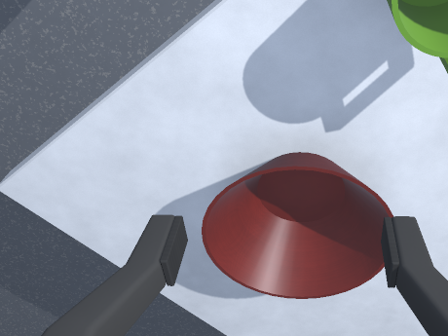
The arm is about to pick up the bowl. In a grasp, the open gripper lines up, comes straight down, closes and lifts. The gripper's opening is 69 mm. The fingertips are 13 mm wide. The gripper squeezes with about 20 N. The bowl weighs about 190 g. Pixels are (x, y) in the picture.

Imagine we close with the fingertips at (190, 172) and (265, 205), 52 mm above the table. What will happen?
It swings in the fingers, since they grip too far from its center of mass.
